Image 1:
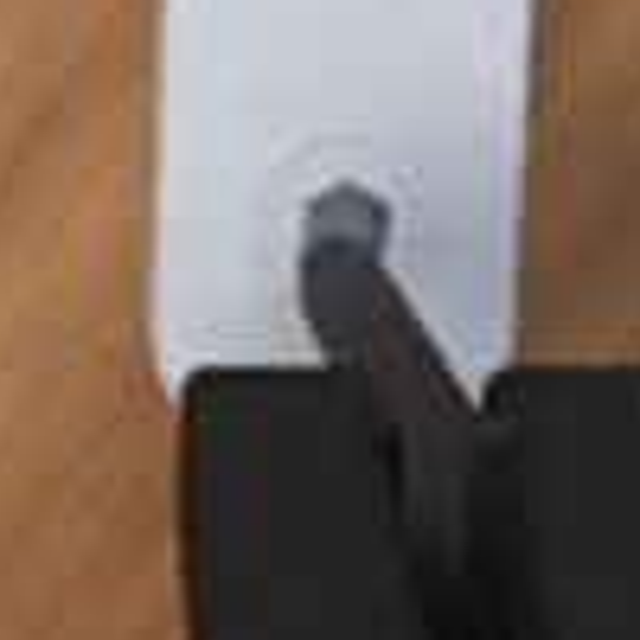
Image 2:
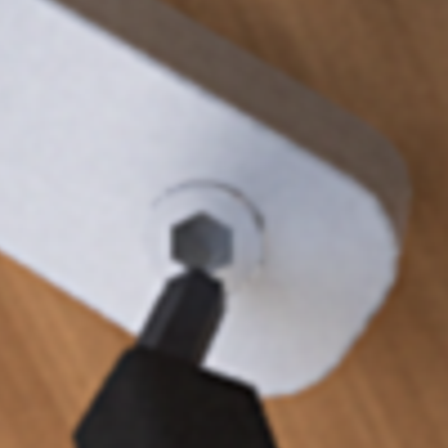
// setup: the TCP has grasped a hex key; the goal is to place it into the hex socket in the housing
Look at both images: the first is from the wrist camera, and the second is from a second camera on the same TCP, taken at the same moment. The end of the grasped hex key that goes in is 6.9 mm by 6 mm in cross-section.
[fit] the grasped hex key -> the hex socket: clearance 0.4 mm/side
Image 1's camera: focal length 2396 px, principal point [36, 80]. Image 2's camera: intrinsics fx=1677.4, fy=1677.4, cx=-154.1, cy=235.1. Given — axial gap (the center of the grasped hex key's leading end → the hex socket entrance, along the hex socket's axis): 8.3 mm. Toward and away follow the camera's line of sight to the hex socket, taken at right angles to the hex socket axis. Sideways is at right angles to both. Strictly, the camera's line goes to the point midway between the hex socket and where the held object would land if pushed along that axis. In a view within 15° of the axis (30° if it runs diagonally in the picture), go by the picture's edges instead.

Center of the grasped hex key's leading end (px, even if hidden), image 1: [336, 275]
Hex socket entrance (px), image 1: [345, 228]
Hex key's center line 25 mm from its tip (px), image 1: [381, 358]
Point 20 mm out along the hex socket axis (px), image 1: [382, 281]
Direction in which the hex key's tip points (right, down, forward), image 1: [0.01, -0.13, 0.99]
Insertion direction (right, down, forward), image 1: [0.00, -0.12, 0.99]
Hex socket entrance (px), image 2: [201, 244]
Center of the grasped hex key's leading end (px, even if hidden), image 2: [196, 294]
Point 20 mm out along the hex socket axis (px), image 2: [165, 313]
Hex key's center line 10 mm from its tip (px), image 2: [179, 332]
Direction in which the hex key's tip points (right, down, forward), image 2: [0.36, -0.34, 0.87]
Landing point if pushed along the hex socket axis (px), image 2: [210, 267]
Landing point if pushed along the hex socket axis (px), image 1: [322, 254]

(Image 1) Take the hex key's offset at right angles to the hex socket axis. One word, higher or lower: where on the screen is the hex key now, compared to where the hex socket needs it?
lower
